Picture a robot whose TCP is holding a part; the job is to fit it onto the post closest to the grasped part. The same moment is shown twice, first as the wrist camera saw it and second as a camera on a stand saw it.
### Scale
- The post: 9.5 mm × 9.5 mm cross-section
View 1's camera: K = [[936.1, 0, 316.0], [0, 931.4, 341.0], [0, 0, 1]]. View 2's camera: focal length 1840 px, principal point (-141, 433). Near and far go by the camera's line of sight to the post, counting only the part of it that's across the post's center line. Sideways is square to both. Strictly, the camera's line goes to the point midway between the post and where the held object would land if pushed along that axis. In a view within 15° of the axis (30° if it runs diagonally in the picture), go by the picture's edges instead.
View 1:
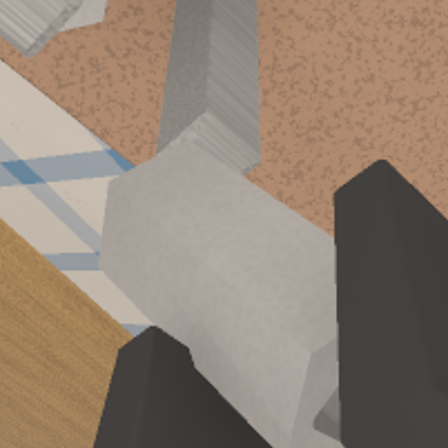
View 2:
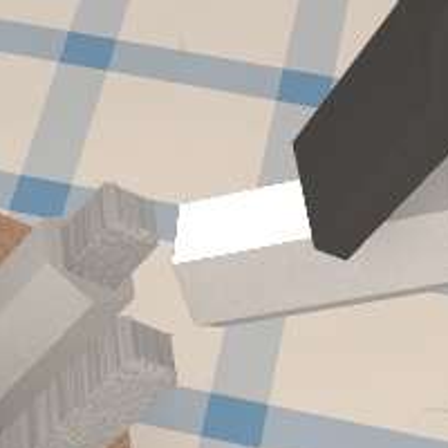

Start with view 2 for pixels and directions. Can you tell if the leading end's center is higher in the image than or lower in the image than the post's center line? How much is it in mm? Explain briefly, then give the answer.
Leading end at (200, 267), post at (152, 344)
Gap along the axis ≈ 13.6 mm
Pushed straight on, it lands at (141, 324)
Its miss has a component of 22.1 px toward the top of the picture
Scale that way ≈ 7.03 px/mm
Offset = 22.1 / 7.03 = 3.1 mm
Answer: 3.1 mm higher
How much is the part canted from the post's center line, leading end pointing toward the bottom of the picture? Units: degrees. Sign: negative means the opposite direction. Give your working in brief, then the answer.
Leading end at (200, 267)
30 mm back along its center line: (415, 226)
If it were straight, that would be at (346, 125)
The difference has a component of 121.6 px toward the bottom of the picture
At about 7.87 px/mm, that's 121.6 / 7.87 = 15.5 mm
Its tail end leans asin(15.5 / 30) = 31° that way, so its leading end points toward the top of the picture
Answer: -31
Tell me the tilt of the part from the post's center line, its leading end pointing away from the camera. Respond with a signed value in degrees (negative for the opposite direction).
-5
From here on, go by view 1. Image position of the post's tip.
(207, 165)
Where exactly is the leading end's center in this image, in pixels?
(173, 223)
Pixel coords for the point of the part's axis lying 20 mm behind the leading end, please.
(267, 301)
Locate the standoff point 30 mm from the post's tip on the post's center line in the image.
(198, 328)
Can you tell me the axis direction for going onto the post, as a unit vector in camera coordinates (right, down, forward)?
[-0.06, -0.67, 0.74]
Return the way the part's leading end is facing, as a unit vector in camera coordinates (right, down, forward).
[-0.55, -0.46, 0.69]
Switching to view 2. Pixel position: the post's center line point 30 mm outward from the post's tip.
(289, 213)
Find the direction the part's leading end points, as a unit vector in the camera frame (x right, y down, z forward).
[-0.82, 0.13, 0.56]
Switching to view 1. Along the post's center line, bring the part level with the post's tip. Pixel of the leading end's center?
(179, 157)
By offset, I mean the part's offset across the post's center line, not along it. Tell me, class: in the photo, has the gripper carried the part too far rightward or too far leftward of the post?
It has carried it too far leftward.
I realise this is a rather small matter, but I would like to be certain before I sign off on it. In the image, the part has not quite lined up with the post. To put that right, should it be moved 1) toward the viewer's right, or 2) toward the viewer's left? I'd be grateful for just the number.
1
